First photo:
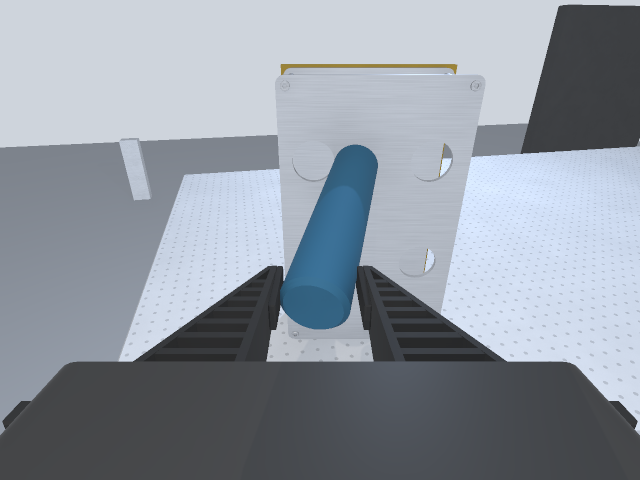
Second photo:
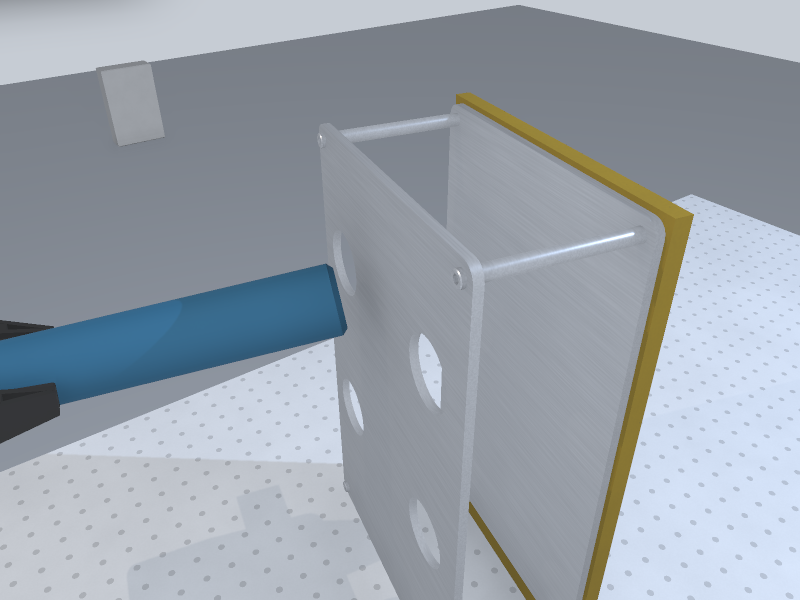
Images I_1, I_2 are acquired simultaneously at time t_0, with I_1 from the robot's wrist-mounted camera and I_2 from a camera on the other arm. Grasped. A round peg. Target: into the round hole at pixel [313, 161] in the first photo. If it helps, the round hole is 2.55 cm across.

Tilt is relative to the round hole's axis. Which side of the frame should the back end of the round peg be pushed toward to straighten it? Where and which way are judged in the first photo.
Right
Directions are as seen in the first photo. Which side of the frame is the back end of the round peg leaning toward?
Left
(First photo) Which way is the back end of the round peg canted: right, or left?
It's canted left.
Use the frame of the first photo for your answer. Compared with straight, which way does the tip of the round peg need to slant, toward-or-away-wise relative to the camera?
Away from the camera
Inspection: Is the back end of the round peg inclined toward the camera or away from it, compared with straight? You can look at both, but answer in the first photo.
The back end is inclined 7° away from the camera.
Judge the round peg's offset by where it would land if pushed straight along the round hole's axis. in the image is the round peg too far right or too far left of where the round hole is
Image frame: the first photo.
too far right
